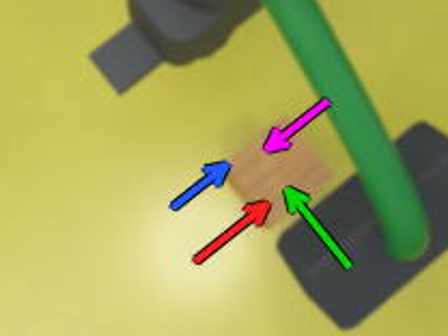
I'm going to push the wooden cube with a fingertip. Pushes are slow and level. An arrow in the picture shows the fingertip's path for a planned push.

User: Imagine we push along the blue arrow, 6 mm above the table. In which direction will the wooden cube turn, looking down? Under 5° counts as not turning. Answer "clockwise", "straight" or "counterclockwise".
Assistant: clockwise
